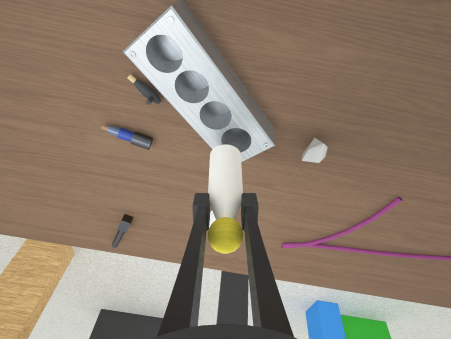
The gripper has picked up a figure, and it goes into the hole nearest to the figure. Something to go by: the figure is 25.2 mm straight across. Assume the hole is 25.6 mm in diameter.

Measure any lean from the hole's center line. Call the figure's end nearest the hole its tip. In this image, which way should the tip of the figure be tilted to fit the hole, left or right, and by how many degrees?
Right, 5 degrees
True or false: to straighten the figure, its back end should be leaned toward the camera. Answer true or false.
true
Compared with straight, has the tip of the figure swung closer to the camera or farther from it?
closer
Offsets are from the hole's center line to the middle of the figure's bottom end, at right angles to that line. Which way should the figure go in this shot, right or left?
It should go right.
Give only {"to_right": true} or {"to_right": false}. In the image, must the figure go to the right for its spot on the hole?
{"to_right": true}
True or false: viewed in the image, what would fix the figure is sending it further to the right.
True
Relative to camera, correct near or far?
Near
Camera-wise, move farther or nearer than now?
Nearer
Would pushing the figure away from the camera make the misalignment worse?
Yes
